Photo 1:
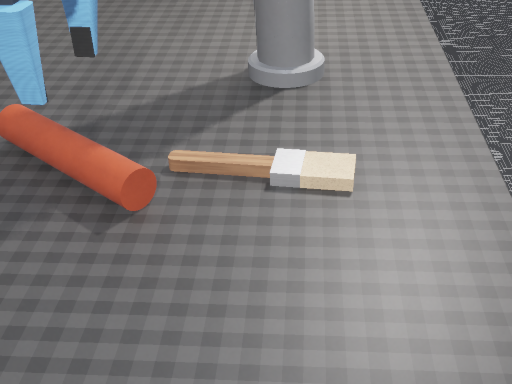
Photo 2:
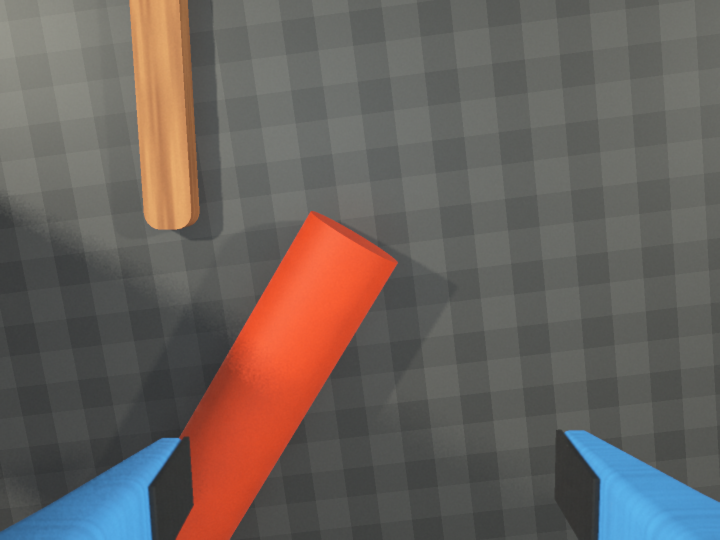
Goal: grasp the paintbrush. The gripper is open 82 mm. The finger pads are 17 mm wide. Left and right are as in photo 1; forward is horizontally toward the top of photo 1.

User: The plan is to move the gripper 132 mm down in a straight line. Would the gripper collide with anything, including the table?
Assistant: Yes.
